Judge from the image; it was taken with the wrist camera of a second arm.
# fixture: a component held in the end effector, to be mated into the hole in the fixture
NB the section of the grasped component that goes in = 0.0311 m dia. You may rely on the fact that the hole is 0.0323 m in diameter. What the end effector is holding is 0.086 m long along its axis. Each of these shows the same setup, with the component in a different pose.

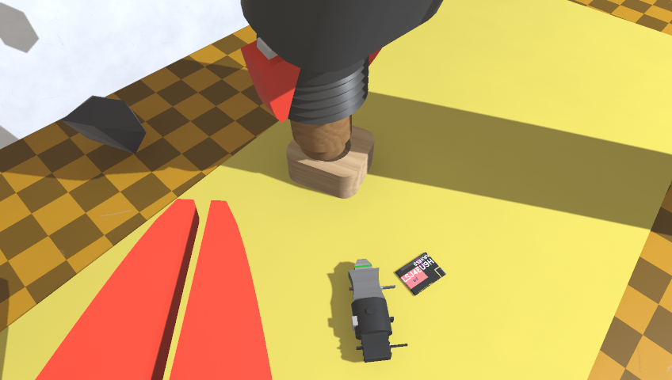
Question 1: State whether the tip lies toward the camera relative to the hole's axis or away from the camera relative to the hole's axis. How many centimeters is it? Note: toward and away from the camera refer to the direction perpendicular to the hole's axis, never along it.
Toward, 0.09 cm
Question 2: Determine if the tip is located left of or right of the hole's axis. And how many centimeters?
Left, 0.25 cm
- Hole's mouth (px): [327, 144]
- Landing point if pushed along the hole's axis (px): [323, 145]
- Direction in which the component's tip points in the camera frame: [0.04, 0.58, 0.82]
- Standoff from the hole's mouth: 0.16 cm

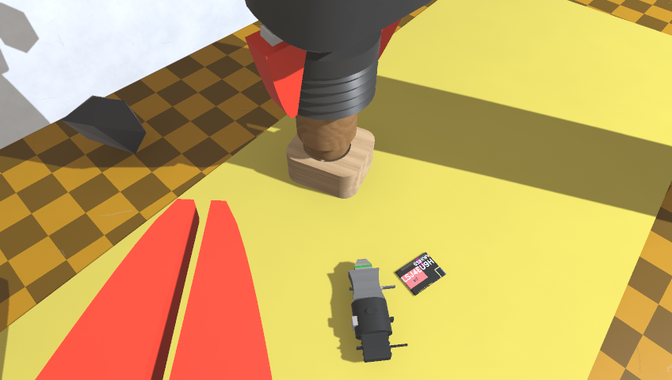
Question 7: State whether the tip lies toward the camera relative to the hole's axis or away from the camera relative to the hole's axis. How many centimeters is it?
Away, 0.02 cm
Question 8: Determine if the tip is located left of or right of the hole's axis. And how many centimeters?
Left, 0.02 cm
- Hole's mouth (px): [327, 144]
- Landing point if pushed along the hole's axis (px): [326, 144]
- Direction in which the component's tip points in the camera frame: [-0.01, 0.62, 0.79]
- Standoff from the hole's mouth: 0.02 cm

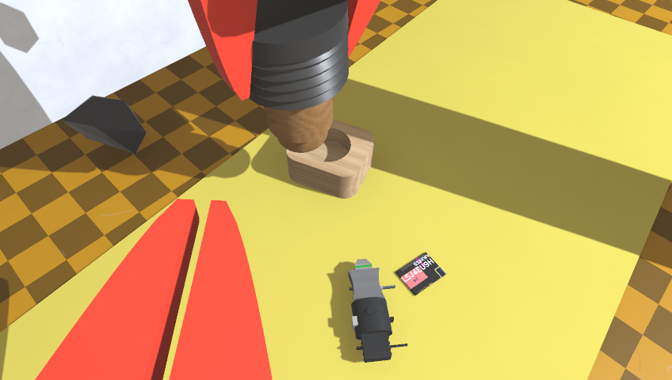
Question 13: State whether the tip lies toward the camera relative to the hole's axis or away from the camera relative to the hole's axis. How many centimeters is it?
Toward, 1.27 cm
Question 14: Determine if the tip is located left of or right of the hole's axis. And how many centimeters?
Left, 1.55 cm
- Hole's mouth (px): [327, 144]
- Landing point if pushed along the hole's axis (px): [304, 158]
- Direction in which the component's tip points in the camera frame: [0.04, 0.58, 0.81]
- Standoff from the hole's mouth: 2.22 cm

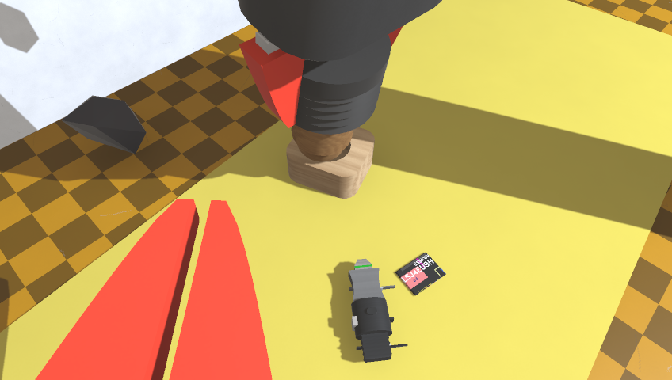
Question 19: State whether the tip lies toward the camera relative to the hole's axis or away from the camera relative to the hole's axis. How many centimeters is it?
Toward, 0.42 cm
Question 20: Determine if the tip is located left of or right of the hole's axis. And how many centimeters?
Left, 0.42 cm
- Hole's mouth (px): [327, 144]
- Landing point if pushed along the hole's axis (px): [320, 148]
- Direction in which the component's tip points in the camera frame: [-0.10, 0.49, 0.87]
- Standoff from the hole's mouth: 0.54 cm

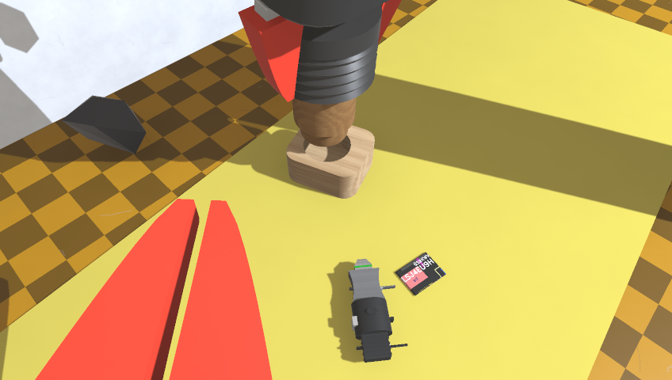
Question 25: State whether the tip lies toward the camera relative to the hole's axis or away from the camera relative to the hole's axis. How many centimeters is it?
Away, 0.17 cm
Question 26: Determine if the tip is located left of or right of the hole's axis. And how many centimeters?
Left, 0.18 cm
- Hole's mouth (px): [327, 144]
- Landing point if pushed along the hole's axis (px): [324, 142]
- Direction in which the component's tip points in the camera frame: [-0.02, 0.60, 0.80]
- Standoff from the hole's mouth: 1.12 cm

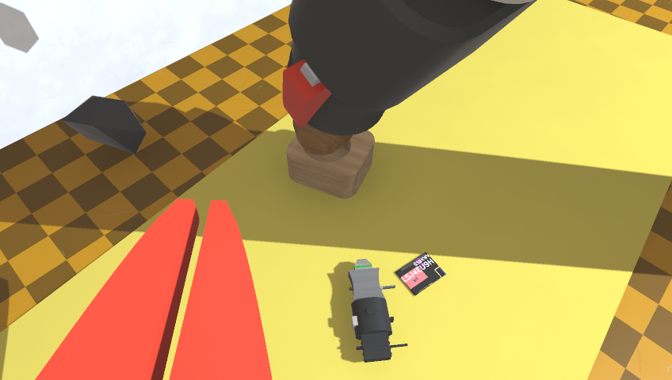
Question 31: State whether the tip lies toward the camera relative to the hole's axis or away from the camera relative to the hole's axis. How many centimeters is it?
Toward, 0.27 cm
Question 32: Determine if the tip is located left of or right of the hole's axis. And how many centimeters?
Left, 0.51 cm
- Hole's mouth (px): [327, 144]
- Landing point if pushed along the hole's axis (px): [319, 147]
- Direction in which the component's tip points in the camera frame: [-0.23, 0.40, 0.89]
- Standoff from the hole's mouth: 1.14 cm

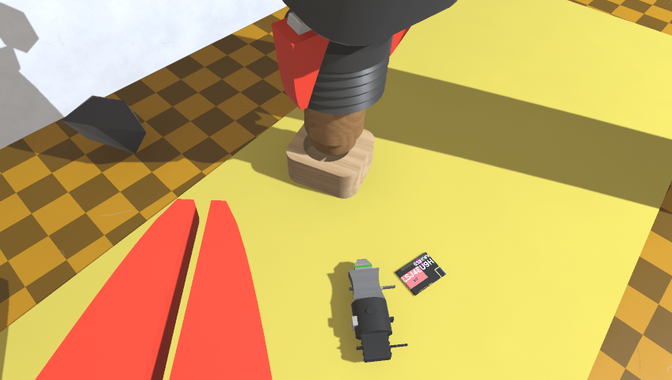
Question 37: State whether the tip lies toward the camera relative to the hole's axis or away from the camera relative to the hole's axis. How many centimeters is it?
Away, 0.34 cm
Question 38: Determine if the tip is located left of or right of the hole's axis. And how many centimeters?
Right, 0.42 cm
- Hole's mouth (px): [327, 144]
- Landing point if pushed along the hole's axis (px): [333, 140]
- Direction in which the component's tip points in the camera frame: [-0.04, 0.62, 0.78]
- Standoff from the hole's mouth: 0.12 cm

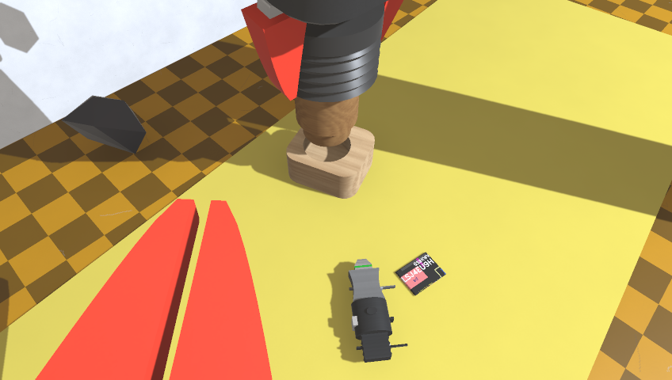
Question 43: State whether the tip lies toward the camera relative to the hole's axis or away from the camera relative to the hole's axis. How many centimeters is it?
0.00 cm
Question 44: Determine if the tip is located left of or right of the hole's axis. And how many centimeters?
0.00 cm
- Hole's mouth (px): [327, 144]
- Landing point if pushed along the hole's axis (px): [327, 144]
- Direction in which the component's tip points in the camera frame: [-0.01, 0.62, 0.79]
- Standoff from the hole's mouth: 1.27 cm
